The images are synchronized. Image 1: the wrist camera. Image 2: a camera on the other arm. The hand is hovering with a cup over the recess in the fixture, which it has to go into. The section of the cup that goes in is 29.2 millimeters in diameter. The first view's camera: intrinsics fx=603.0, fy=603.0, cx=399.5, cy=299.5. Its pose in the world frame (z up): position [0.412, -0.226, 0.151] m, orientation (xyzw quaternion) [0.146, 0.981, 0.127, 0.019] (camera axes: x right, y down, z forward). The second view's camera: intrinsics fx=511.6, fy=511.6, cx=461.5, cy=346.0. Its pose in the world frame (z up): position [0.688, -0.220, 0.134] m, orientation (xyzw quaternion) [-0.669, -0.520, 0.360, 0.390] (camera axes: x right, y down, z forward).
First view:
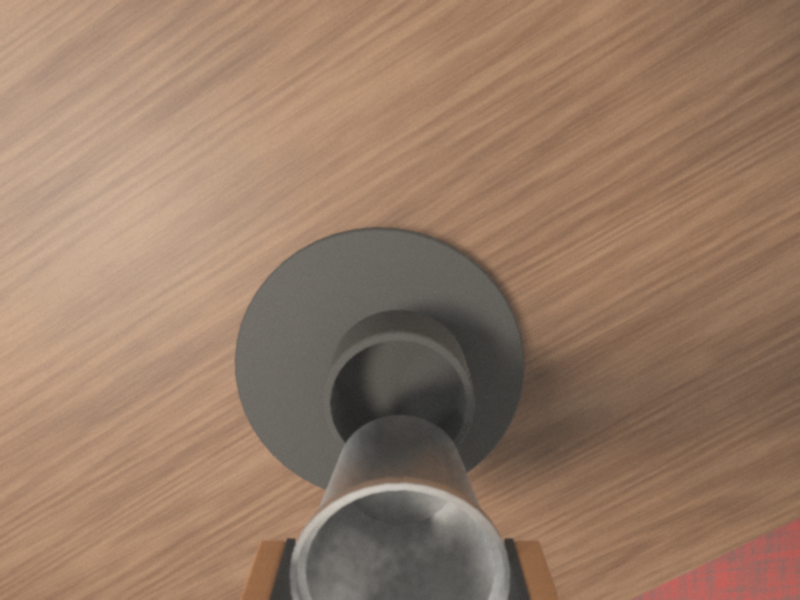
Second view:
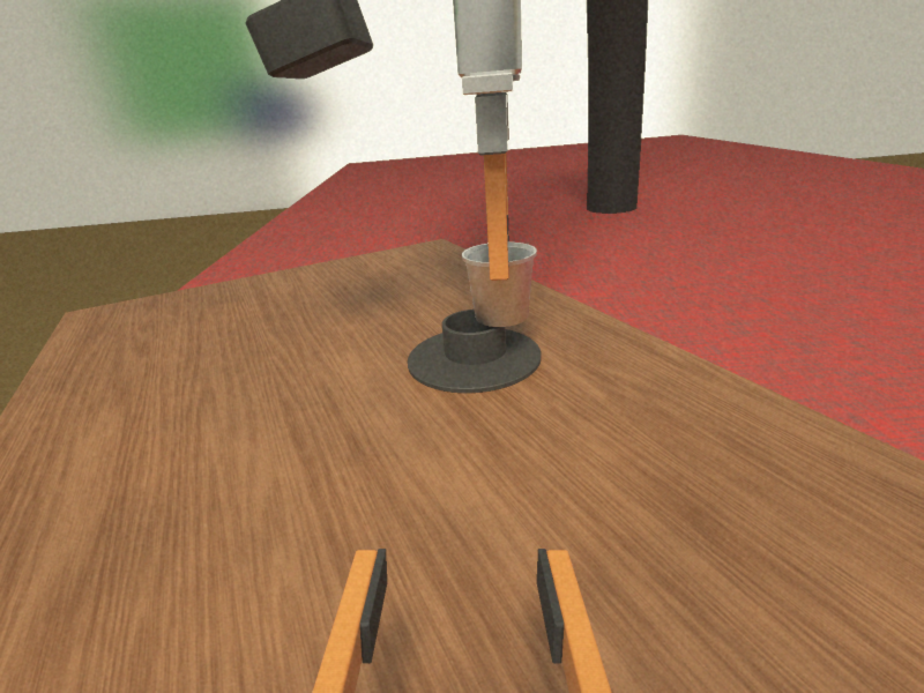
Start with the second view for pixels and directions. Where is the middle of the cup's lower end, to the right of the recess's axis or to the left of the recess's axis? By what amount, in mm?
Right, 16.1 mm

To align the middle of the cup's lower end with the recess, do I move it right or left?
Left

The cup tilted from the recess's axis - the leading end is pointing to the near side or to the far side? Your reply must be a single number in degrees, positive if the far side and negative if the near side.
0

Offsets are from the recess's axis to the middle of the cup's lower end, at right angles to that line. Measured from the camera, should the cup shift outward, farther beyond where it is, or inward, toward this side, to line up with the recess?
Outward
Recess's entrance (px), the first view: [398, 405]
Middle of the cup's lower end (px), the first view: [399, 471]
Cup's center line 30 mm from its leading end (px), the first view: [399, 556]
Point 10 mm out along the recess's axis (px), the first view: [398, 424]
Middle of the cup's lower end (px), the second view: [501, 316]
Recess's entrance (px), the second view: [473, 320]
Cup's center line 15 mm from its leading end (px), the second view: [500, 290]
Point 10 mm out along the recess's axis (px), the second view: [472, 304]
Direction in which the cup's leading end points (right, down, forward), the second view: [0.08, 0.90, 0.44]
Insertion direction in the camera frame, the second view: [0.08, 0.90, 0.44]
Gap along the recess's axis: 2.0 mm
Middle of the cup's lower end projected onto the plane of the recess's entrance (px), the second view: [502, 319]
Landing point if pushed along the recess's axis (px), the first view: [399, 467]
